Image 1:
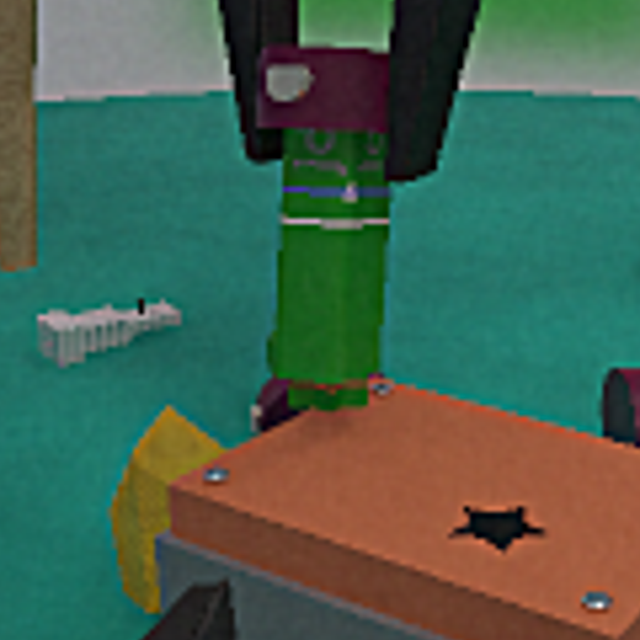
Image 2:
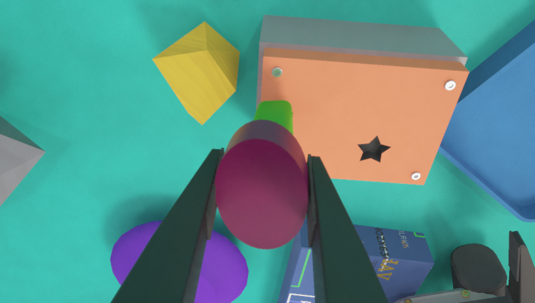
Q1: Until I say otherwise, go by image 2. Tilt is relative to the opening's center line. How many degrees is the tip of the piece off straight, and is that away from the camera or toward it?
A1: 10°, away from the camera
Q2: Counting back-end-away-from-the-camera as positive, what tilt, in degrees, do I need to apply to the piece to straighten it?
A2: 10 degrees
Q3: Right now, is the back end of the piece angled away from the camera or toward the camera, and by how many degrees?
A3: Toward the camera, 10 degrees
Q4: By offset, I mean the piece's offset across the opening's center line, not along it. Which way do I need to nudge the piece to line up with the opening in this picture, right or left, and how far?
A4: Right, 36.7 mm
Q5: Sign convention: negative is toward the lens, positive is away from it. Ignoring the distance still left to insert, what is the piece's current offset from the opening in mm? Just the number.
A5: -25.9
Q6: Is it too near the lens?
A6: Yes
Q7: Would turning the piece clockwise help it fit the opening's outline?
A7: Yes.
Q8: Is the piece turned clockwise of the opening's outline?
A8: No.
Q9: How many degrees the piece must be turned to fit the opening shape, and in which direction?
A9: 9° clockwise
